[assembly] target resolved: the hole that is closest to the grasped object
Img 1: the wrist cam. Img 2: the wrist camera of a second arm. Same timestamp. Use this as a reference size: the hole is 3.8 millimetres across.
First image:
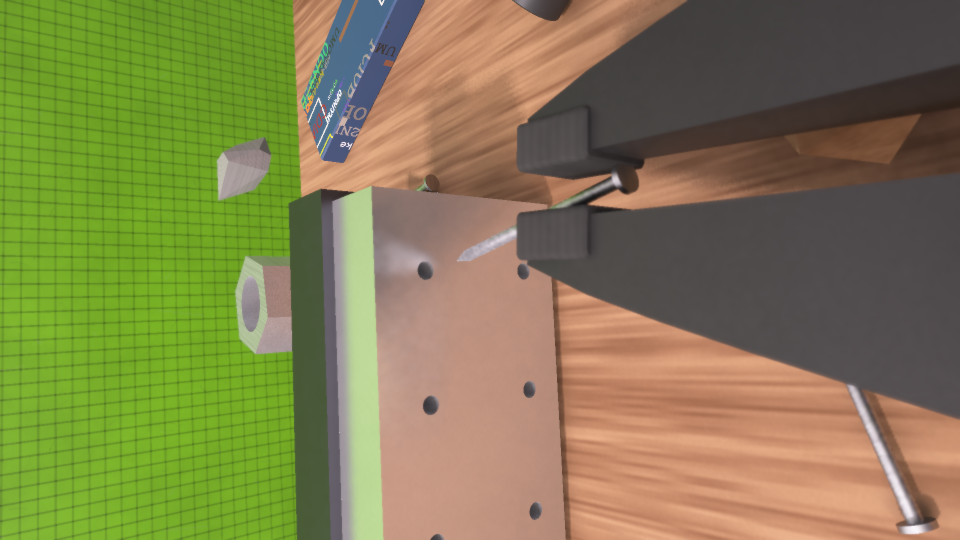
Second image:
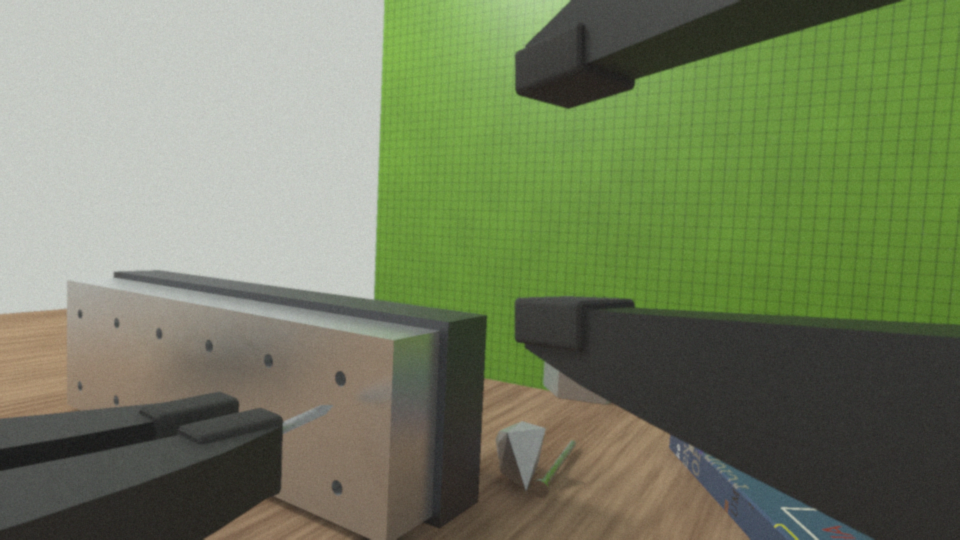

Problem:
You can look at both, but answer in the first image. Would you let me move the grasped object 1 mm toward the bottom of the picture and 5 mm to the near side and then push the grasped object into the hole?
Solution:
No. Tilt the grasped object's rear end 11° toward the bottom of the picture and 2° to the near side, pivoting on its tip. Then make that move, and slide it straight in.
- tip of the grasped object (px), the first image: (457,260)
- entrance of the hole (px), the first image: (425,270)
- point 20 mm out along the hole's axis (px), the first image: (488,261)
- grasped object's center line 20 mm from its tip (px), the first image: (523,228)
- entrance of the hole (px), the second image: (340,378)
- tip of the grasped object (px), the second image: (332,405)
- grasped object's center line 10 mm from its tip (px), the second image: (304,418)
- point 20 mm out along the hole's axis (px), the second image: (269,396)
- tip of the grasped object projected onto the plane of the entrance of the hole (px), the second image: (345,401)
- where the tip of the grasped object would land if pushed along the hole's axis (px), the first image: (446,262)
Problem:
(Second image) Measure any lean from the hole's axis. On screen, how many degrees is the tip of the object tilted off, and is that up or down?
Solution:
5°, up
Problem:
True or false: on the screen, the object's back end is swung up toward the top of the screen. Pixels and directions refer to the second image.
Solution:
False
